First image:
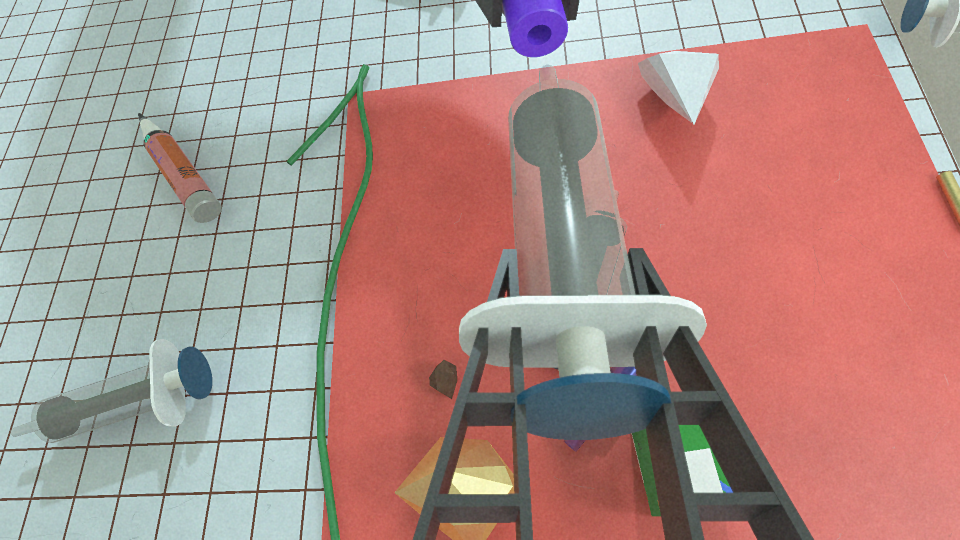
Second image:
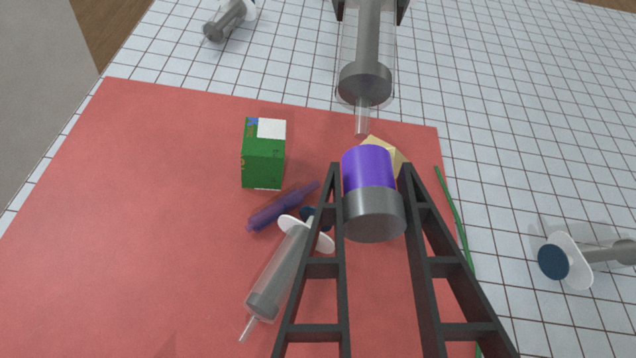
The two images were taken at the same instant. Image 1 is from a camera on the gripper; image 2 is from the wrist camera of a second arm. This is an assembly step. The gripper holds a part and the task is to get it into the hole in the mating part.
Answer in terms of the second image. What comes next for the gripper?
Tilt the part's tail end 8° left and 8° away from the camera, pivoting on its leading end. Shift the part 1 mm right and 2 mm toward the camera. Then slide it straight in.
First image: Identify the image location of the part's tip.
[547, 72]
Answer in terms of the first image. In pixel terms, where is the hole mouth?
[539, 35]
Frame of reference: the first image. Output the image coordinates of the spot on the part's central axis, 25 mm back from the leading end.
[554, 132]
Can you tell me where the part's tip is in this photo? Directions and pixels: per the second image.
[361, 136]
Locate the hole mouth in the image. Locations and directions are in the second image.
[365, 159]
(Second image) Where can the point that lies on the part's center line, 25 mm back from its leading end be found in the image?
[365, 82]
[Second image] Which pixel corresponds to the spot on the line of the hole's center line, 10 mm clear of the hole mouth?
[363, 136]
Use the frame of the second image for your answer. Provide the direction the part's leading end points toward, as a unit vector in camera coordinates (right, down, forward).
[-0.11, 0.89, -0.43]
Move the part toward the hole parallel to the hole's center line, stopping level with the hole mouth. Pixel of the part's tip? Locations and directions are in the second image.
[364, 163]
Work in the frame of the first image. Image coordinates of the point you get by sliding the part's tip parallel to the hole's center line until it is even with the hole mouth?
[539, 41]
